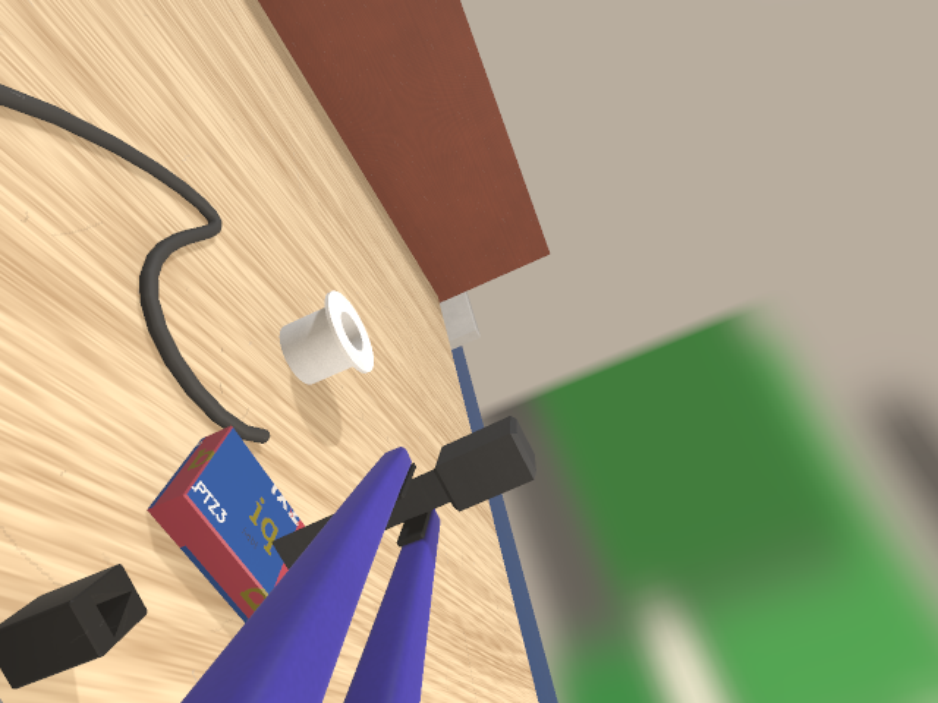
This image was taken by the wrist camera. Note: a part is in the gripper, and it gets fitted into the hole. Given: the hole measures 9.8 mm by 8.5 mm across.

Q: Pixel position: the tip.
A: (283, 551)

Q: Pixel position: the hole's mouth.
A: (112, 607)

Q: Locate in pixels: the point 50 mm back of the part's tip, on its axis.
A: (484, 462)

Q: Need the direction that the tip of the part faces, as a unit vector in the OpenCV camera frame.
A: [-0.89, 0.43, 0.16]

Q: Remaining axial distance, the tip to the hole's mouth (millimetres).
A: 28 mm

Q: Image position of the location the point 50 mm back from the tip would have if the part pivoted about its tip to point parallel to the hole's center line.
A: (489, 471)

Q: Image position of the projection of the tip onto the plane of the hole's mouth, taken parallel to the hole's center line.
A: (178, 592)

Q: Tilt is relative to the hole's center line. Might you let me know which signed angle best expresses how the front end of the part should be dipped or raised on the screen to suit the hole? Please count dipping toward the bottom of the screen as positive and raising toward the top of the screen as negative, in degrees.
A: -2°

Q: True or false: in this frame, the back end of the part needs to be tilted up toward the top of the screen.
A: False

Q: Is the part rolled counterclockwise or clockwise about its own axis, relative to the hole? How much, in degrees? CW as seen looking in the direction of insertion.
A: Counterclockwise, 2°

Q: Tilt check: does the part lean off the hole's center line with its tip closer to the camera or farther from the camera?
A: Farther

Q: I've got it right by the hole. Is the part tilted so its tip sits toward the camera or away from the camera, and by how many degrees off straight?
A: Tip away from the camera, 2°

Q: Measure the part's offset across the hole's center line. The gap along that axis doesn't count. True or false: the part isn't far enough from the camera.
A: False

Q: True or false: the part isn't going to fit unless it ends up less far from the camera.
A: True

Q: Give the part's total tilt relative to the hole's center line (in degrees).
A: 3°
